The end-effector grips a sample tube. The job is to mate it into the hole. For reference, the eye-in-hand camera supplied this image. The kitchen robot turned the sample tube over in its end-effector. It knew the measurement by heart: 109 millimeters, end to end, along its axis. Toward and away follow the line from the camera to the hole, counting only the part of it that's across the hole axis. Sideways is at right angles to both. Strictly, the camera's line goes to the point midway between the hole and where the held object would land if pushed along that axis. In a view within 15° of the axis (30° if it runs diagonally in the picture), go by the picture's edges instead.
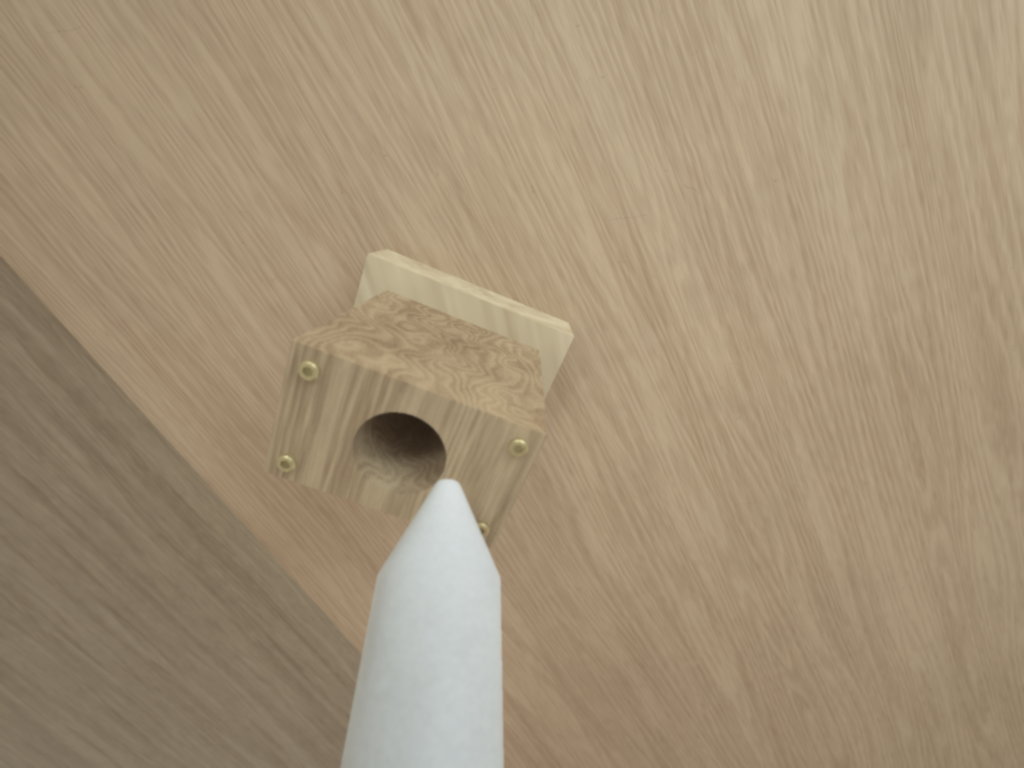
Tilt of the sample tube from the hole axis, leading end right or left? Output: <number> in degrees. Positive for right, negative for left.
-12.1

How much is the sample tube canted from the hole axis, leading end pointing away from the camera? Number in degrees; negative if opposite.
-19.0

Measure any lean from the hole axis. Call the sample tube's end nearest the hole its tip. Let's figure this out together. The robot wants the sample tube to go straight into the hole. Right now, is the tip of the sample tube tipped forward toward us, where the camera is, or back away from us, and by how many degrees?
Forward toward us, 19.0 degrees.

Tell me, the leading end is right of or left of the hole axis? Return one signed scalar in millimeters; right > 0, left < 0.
13.3

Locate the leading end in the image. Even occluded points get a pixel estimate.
(447, 486)

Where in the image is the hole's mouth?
(399, 454)

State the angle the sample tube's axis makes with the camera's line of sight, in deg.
57.4°

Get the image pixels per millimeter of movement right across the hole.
4.0

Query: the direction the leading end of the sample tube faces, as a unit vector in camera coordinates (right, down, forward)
[-0.04, -0.68, 0.73]

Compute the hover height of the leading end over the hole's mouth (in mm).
12.1 mm

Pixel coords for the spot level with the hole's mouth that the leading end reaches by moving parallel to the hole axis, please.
(456, 457)

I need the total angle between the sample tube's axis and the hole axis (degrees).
22.4°
